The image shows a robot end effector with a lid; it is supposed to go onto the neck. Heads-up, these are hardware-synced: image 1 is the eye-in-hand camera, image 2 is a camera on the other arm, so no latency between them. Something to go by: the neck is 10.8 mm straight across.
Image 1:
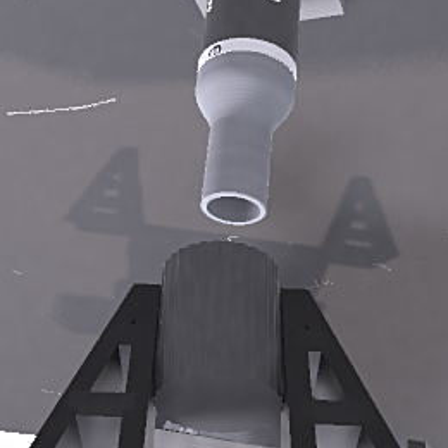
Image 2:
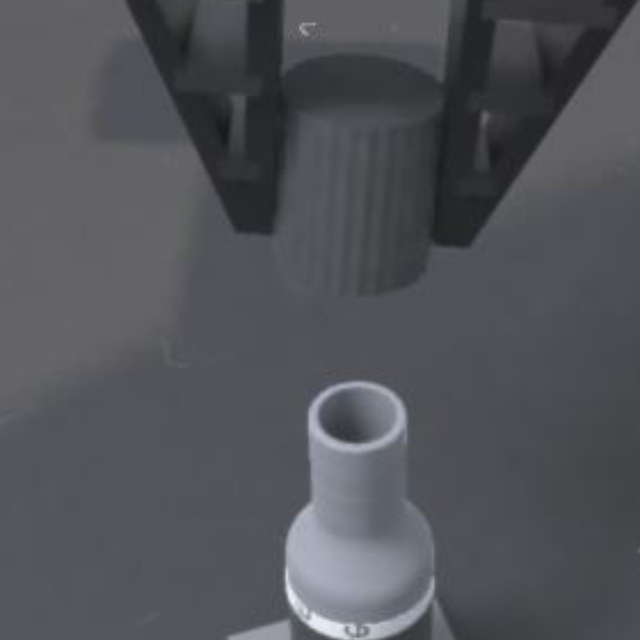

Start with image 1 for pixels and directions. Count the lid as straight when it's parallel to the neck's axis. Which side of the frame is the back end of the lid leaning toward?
Right
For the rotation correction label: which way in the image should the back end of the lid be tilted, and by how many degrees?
Left, 4°
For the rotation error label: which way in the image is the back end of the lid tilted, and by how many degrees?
Right, 4°
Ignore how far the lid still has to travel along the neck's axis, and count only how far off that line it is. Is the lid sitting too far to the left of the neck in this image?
Yes
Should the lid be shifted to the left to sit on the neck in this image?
No
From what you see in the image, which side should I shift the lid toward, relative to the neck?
The right
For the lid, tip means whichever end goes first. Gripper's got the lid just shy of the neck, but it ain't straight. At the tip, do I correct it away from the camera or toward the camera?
Toward
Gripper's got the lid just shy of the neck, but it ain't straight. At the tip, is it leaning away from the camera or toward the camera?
Away
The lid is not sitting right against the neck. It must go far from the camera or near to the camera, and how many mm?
Far from the camera, by 9.1 mm.
